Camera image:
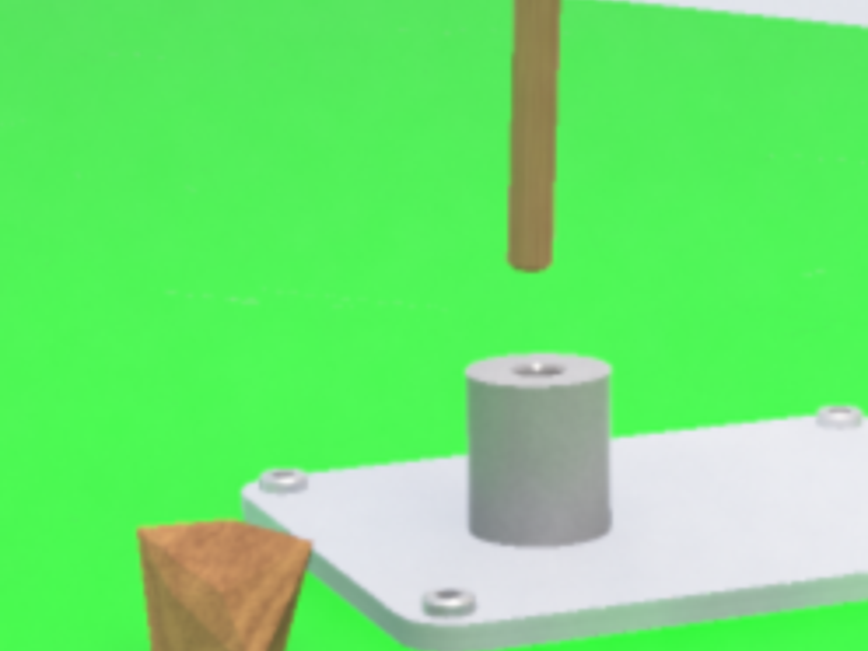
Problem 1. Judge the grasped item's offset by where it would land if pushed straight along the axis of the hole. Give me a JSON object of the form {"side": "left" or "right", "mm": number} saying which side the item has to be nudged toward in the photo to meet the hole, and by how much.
{"side": "right", "mm": 1}
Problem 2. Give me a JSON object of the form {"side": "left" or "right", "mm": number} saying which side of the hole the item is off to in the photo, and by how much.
{"side": "left", "mm": 1}
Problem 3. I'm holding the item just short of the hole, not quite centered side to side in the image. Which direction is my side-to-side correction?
Rightward.
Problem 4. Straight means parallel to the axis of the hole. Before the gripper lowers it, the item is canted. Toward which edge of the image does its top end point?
Right
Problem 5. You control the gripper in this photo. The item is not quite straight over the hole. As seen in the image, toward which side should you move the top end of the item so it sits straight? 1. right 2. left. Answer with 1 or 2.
2
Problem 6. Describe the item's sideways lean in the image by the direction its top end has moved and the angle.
Right, 2°
